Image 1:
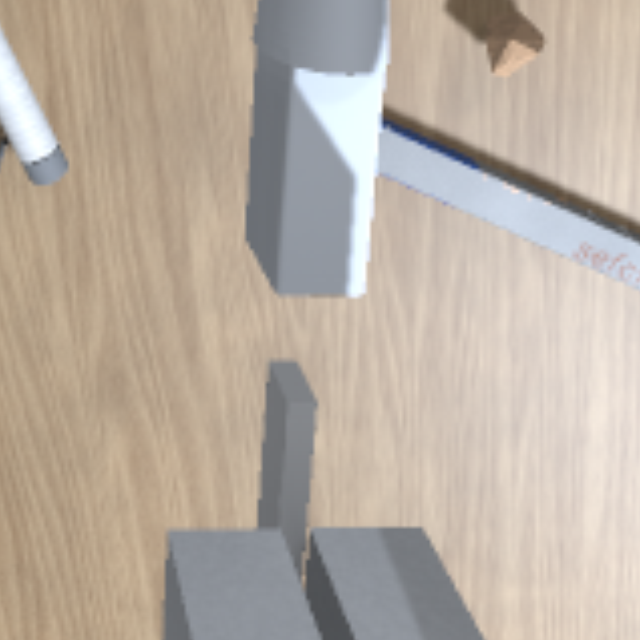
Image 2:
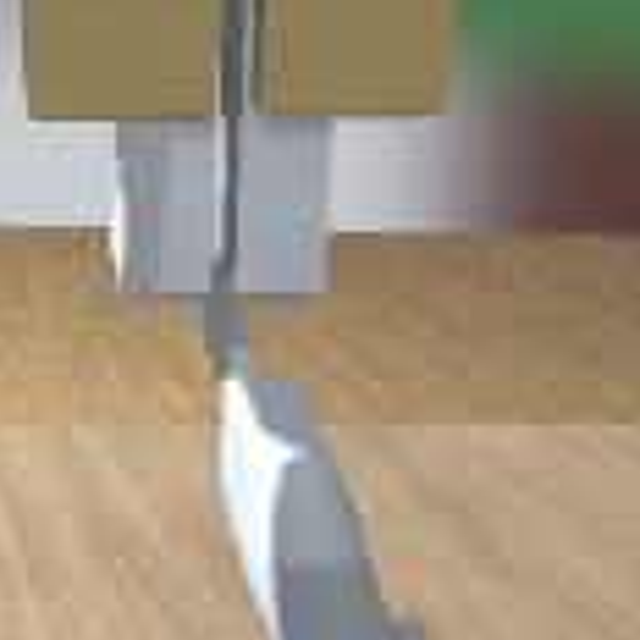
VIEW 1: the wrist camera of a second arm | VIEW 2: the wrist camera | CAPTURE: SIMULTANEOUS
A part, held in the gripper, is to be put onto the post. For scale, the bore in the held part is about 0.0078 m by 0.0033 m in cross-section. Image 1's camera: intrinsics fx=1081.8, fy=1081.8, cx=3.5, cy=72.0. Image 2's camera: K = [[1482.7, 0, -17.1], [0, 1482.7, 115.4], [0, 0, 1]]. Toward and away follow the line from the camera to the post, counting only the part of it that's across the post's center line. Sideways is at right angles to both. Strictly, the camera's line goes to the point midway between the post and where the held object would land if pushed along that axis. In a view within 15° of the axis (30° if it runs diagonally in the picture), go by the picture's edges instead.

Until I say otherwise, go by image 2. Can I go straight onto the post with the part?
Yes. It's lined up and straight, so guide it straight on.

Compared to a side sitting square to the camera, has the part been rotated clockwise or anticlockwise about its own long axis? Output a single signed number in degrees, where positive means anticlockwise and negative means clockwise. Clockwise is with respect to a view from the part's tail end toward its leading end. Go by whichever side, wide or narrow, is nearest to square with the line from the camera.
-20
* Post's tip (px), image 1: (292,380)
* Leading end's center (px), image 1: (300,266)
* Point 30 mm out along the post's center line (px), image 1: (316,65)
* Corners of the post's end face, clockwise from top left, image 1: (267,360), (295,359), (318,402), (287,402)
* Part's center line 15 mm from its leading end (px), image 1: (313,105)
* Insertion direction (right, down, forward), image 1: [0.00, 0.96, 0.27]
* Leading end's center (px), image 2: (259,430)
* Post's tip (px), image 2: (240,377)
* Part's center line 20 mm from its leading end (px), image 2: (300,543)
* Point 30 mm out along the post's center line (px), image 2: (296,534)
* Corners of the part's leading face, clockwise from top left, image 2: (223,376), (299,375), (293,482), (219,483)
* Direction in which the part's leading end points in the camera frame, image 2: [0.00, -0.30, 0.95]
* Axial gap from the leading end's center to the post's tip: 11 mm
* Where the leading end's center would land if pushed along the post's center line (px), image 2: (240,377)
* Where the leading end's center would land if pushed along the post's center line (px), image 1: (292,380)
